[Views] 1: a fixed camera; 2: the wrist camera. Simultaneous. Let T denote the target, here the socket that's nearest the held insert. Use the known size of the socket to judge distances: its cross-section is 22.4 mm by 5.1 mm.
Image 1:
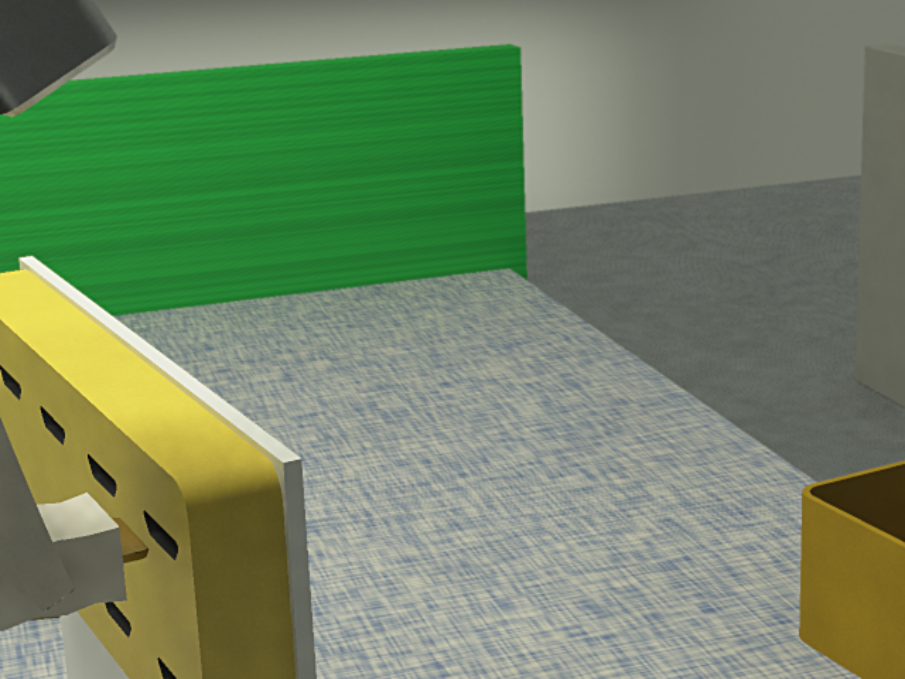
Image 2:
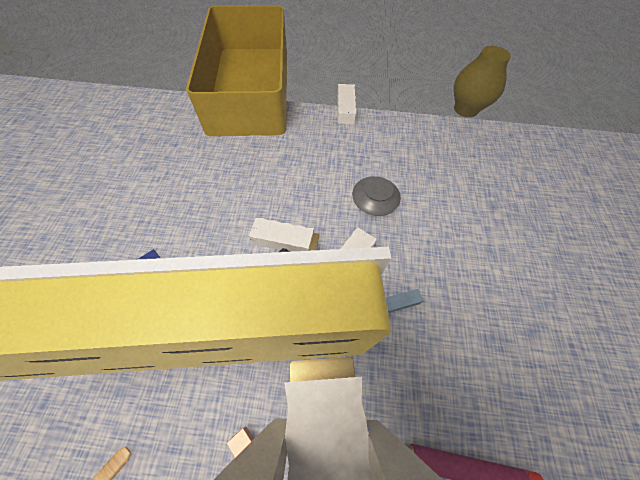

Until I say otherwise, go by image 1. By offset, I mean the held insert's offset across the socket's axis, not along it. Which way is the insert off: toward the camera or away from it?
Away from the camera, 2 mm.
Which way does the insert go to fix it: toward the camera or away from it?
Toward the camera, 2 mm.
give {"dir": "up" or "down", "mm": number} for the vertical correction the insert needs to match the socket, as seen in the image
{"dir": "down", "mm": 1}
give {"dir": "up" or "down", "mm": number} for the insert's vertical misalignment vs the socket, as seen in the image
{"dir": "up", "mm": 1}
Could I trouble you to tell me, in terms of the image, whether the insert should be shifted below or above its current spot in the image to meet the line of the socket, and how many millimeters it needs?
Below, 1 mm
